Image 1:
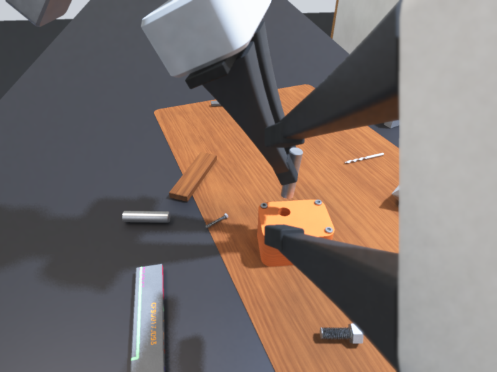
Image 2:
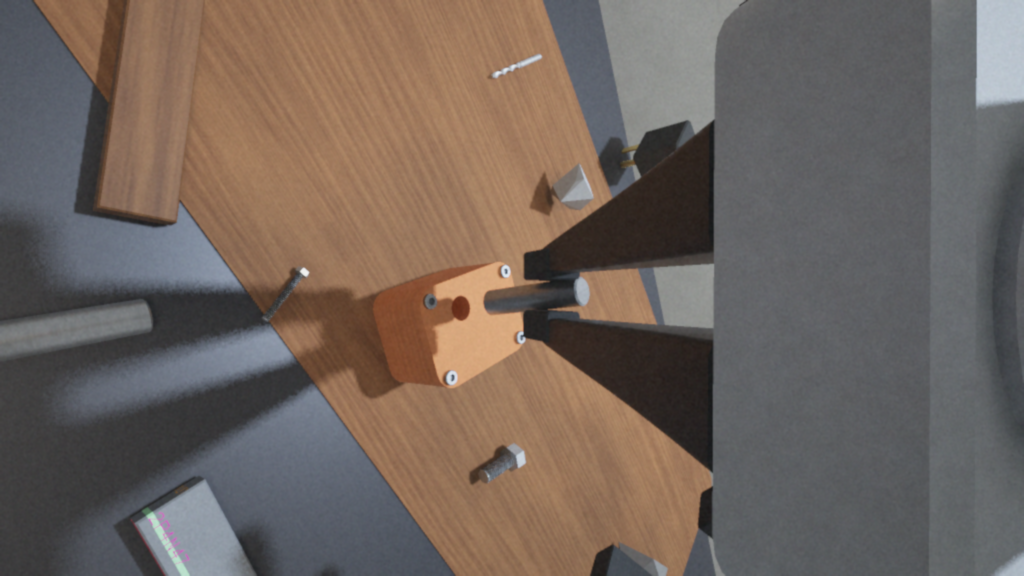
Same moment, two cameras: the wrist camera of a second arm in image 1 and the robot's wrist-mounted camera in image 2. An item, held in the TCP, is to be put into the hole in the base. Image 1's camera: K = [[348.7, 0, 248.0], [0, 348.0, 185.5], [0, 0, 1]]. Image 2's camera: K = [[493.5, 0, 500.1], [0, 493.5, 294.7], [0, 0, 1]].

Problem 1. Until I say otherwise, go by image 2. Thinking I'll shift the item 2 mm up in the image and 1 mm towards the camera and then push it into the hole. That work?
Not yet. That move goes the wrong way. Tilt the item's tail end 3° down in the image and 5° towards the camera, pivoting on its tip. Move the item 2 mm down in the image and 1 mm towards the camera. Then guide it straight in.
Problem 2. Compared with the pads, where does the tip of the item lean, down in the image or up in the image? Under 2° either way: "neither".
down
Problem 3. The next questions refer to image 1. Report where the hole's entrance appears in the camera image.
[284, 211]
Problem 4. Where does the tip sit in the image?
[286, 195]
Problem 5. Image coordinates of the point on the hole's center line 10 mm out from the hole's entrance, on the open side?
[285, 203]
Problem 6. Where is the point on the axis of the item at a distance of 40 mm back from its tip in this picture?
[295, 154]
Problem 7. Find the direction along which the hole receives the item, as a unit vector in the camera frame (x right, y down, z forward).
[-0.01, 0.78, 0.63]
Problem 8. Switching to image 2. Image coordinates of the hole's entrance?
[461, 308]
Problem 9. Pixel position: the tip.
[490, 302]
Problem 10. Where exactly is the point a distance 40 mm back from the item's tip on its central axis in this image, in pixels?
[574, 292]
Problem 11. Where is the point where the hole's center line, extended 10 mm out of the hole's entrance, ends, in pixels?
[477, 307]
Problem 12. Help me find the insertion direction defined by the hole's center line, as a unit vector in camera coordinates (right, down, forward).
[-0.74, 0.05, 0.67]
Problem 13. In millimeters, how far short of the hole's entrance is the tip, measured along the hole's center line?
17 mm
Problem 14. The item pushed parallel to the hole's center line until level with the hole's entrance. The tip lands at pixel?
[462, 304]
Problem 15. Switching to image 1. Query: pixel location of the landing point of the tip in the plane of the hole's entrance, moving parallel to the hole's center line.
[285, 210]
